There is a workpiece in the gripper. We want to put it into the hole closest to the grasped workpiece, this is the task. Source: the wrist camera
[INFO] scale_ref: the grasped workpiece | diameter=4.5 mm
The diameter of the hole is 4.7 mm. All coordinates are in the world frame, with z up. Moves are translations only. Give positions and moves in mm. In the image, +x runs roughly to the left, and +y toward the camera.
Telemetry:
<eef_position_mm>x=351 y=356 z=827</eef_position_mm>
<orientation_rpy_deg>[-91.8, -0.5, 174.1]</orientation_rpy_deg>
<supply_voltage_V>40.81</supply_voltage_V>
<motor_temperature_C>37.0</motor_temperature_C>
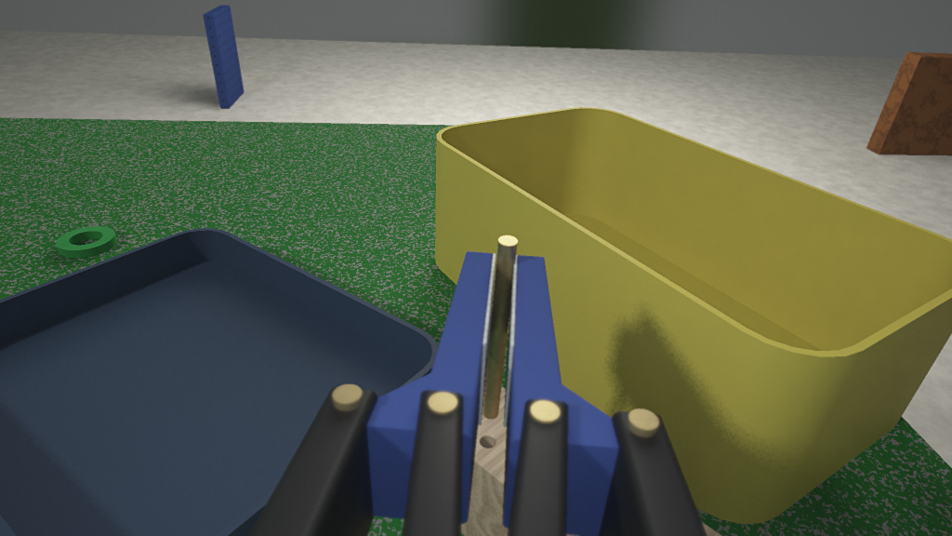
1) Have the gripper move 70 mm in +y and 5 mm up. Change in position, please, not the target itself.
x=0 y=70 z=5
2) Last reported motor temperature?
37.0 C
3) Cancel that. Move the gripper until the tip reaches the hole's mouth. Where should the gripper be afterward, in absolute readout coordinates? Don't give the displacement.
x=351 y=358 z=818
